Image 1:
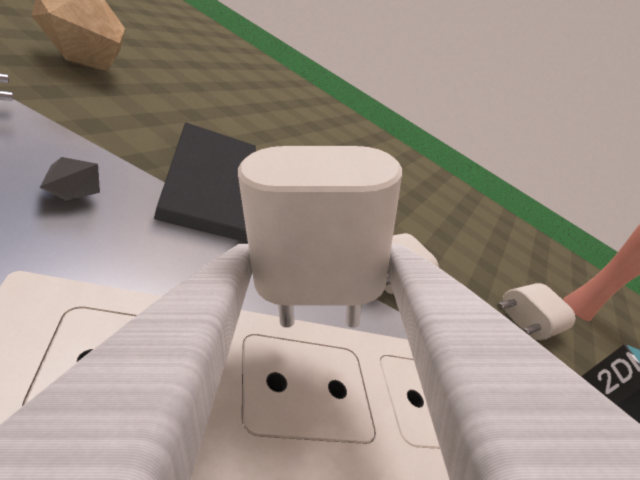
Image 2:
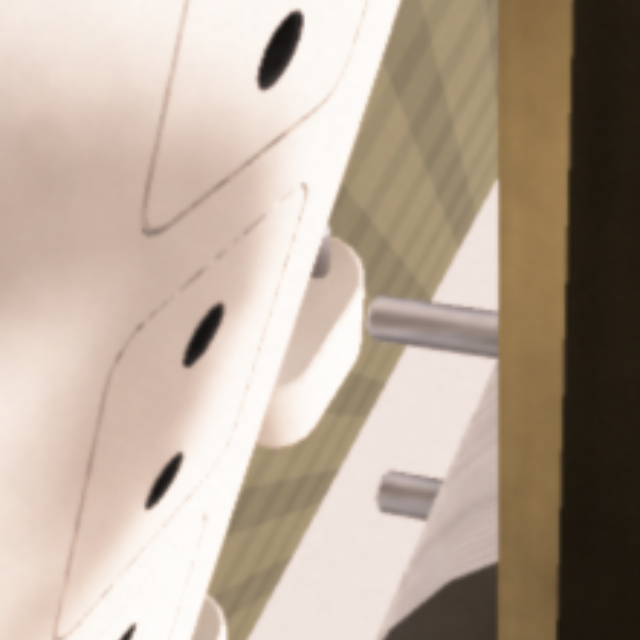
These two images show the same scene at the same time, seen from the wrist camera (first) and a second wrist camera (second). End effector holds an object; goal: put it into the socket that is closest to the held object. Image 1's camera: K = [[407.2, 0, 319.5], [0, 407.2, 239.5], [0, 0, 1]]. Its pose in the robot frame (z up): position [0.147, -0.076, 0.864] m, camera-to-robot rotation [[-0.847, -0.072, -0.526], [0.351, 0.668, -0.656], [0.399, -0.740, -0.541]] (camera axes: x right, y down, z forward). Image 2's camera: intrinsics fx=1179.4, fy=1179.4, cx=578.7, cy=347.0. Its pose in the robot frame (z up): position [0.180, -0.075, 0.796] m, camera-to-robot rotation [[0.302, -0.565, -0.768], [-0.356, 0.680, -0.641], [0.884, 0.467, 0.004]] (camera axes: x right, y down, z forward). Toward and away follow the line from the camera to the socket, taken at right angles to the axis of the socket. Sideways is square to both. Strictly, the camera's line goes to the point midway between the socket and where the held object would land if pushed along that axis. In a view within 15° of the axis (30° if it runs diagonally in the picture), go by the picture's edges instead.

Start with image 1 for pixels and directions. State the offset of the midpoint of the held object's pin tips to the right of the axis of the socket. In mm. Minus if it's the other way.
-7.1
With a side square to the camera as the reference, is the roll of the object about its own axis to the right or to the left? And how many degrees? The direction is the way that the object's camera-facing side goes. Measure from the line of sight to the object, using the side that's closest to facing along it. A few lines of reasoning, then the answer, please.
Across its leading end, its midline runs from (280, 322) to (359, 322)
Square to the camera, that would run from (280, 322) to (359, 322)
So it's rolled about 0°
So: 0°
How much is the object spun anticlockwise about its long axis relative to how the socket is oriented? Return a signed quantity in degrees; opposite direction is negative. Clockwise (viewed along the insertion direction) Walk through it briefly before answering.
Across its leading end, its midline runs from (280, 322) to (359, 322)
Matched to the socket, that would run from (279, 327) to (359, 318)
So it's rolled about 8° clockwise
So: -8
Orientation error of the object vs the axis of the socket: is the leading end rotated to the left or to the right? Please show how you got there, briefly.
Leading end at (320, 322)
50 mm back along its center line: (320, 171)
If it were straight, that would be at (409, 181)
The difference has a component of 75.6 px to the left
At about 4.55 px/mm, that's 75.6 / 4.55 = 16.6 mm
Its rear end leans asin(16.6 / 50) = 19° that way, so its leading end points to the right
So: Right
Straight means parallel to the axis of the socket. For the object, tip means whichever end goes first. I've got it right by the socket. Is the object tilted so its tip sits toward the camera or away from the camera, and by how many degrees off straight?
Tip away from the camera, 14°
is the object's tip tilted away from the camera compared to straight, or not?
yes
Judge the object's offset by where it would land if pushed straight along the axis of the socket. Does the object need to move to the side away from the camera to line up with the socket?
No
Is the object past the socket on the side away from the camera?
Yes
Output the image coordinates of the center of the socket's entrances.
(308, 385)
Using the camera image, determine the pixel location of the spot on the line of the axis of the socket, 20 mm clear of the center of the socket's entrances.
(337, 343)
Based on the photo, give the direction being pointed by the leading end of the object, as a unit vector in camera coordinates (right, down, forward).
[0.00, 0.77, 0.64]
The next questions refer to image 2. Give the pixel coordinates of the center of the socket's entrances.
(183, 412)
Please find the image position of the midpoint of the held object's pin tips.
(378, 407)
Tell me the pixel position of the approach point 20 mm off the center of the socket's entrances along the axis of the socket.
(381, 516)
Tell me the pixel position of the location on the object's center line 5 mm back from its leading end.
(426, 415)
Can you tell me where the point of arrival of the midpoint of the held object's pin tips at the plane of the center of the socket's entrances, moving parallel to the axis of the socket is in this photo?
(249, 339)
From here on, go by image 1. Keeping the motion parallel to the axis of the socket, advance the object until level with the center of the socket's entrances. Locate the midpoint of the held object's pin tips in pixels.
(301, 351)
